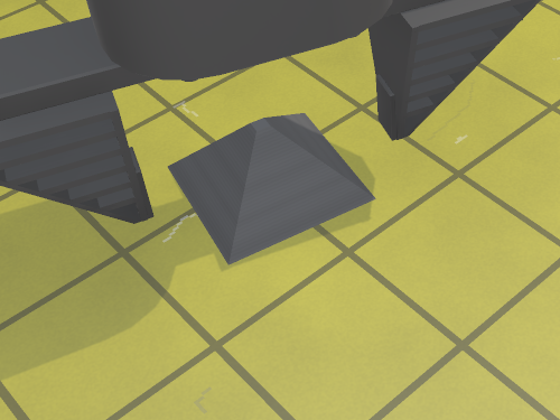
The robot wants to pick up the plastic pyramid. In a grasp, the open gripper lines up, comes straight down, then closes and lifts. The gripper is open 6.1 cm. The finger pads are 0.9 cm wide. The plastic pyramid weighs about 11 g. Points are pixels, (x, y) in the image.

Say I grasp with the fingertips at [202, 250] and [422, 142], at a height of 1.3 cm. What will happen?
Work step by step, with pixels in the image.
Way in: clear.
Between the pads: nothing. They close 0.9 cm to the side of it.
Answer: The fingers miss it, and close on air.
